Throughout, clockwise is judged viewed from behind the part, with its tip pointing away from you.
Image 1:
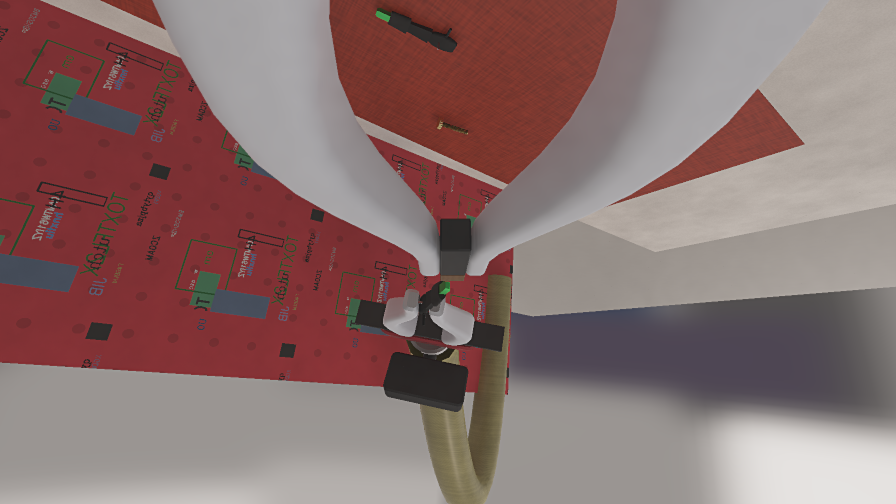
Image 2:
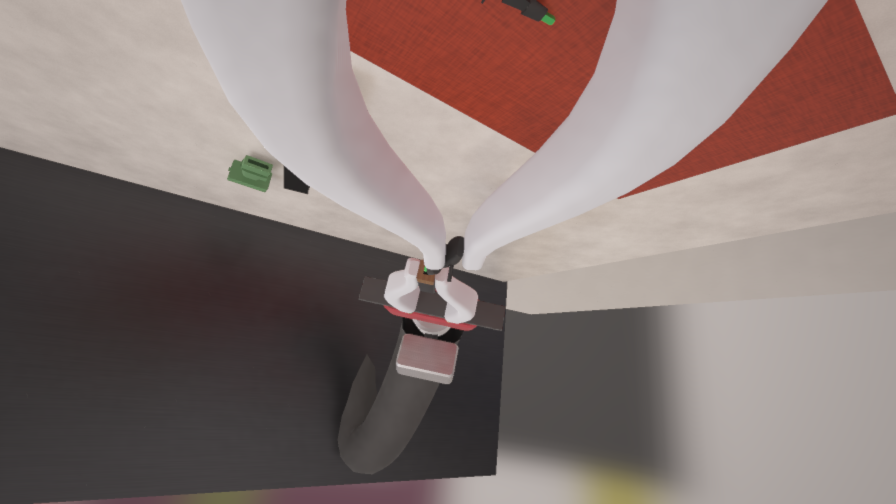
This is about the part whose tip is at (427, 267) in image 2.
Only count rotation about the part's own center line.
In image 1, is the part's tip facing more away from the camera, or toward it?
toward
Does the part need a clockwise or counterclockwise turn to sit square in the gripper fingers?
counterclockwise
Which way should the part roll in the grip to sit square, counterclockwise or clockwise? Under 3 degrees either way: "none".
counterclockwise
